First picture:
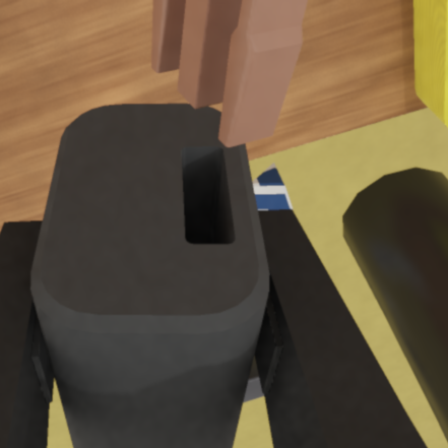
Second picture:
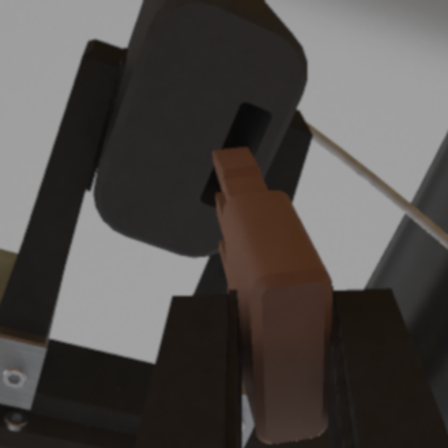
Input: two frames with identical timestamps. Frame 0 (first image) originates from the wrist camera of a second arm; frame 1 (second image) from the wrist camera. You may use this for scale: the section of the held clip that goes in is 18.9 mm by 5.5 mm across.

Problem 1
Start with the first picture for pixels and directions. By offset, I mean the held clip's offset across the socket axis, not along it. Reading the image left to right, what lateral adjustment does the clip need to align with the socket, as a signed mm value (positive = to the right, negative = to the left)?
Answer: +1 mm
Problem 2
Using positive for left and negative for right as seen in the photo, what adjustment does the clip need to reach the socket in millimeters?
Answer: -1 mm
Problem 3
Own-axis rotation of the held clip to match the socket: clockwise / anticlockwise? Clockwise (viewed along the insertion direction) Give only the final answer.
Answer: clockwise
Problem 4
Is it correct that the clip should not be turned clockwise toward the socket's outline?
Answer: No
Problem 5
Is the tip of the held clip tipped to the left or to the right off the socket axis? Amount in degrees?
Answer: left, 4 deg
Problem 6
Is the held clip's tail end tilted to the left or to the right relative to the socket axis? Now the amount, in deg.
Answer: right, 4 deg
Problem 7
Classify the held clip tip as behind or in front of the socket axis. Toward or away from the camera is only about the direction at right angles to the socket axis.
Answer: in front
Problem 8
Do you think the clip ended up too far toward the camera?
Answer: Yes
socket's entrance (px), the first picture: (206, 190)
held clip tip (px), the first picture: (207, 98)
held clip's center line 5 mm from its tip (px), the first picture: (213, 54)
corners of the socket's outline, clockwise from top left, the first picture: (181, 146), (223, 146), (236, 244), (185, 244)
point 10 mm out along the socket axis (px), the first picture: (211, 124)
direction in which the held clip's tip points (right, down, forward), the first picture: [-0.03, 0.69, 0.72]
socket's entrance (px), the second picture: (235, 158)
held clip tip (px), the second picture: (233, 200)
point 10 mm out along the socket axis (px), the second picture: (241, 179)
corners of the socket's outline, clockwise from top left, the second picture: (242, 99), (274, 113), (228, 213), (198, 201)
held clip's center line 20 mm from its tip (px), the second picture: (255, 261)
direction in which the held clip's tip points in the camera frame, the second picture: [-0.15, -0.55, 0.82]
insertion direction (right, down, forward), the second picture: [-0.10, -0.53, 0.84]
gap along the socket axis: 15 mm
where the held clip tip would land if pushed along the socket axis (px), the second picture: (225, 168)
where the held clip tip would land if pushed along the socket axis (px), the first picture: (200, 201)
